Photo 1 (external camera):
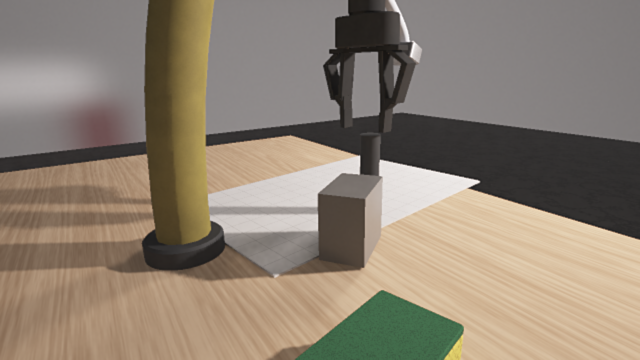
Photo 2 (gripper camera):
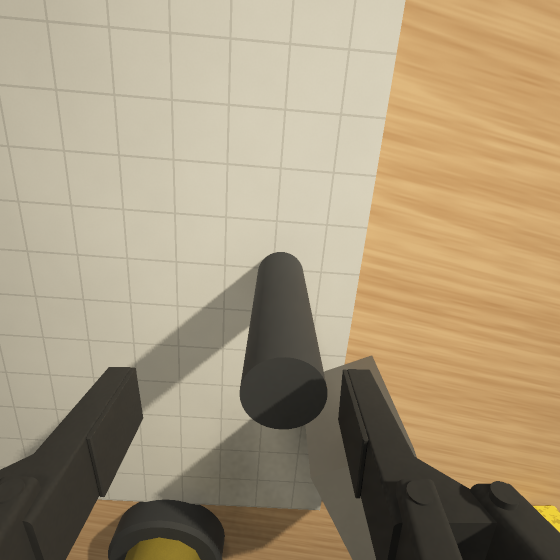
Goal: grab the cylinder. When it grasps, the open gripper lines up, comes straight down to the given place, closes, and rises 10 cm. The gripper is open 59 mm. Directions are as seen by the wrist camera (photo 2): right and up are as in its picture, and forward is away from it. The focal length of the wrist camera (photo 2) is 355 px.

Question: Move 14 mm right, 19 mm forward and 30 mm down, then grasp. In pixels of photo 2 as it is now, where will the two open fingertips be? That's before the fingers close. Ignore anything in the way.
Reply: (201, 463) and (371, 464)

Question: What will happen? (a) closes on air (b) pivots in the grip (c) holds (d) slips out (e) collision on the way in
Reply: a

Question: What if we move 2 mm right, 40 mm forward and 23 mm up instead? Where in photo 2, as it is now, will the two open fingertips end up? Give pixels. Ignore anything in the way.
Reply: (184, 304) and (328, 306)

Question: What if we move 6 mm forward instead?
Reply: (148, 386) and (336, 388)

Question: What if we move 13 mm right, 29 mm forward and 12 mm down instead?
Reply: (205, 401) and (361, 402)

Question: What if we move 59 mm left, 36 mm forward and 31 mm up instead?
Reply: (26, 285) and (176, 287)

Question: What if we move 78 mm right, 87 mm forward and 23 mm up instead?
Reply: (347, 300) and (456, 301)

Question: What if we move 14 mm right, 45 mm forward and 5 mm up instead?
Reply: (214, 348) and (354, 350)
